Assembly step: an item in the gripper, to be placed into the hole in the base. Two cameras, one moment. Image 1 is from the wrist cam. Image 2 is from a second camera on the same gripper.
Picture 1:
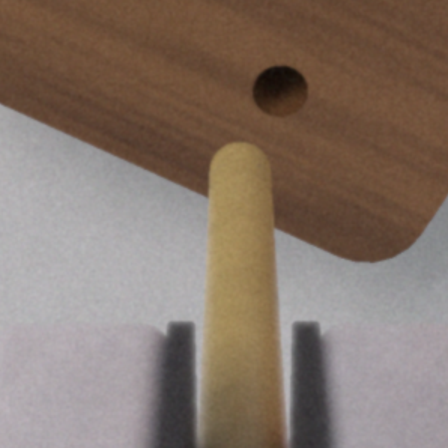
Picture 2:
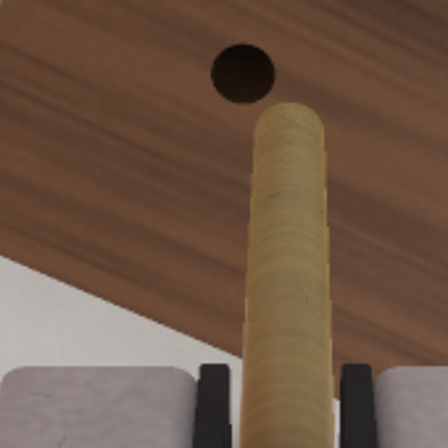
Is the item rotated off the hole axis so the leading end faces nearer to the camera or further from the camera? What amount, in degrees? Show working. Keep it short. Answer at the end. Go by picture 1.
Leading end at [240, 170]
30 mm back along its center line: [241, 335]
If it were straight, that would be at [239, 354]
The difference has a component of 19.2 px nearer to the camera
At about 11.39 px/mm, that's 19.2 / 11.39 = 1.7 mm
Its tail end leans asin(1.7 / 30) = 3° that way, so its leading end points further from the camera
So: 3 degrees further
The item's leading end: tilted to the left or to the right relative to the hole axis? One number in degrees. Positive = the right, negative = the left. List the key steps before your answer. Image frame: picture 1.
Leading end at [240, 170]
30 mm back along its center line: [241, 335]
If it were straight, that would be at [239, 354]
The difference has a component of 3.5 px to the right
At about 13.78 px/mm, that's 3.5 / 13.78 = 0.3 mm
Its tail end leans asin(0.3 / 30) = 1° that way, so its leading end points to the left
So: -1
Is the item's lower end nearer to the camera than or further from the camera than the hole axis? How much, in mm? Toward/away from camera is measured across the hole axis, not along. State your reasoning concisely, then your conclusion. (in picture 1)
Picture 1: leading end at [240, 170], hole at [280, 91]
Picture 2: leading end at [289, 134], hole at [243, 74]
Let g be the gap along the axis, d the offset away from picture 1's camera, and s the offset to the right in picture 1
s ≈ -4.2 mm
In picture 1 it looks 7.1 mm out along the axis: 0.39 g + 0.92 d + 0.04 s = 7.1
In picture 2 it looks 4.5 mm out along the axis: 0.37 g - 0.92 d + 0.1 s = 4.5
Solving: g = 16.0 mm, d = 1.1 mm
So: 1.1 mm further
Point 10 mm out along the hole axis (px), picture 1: [282, 131]
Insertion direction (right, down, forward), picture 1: [0.00, -0.51, 0.86]
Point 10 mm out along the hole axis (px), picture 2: [240, 118]
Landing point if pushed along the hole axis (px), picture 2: [288, 61]
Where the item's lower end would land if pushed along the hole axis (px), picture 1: [240, 102]
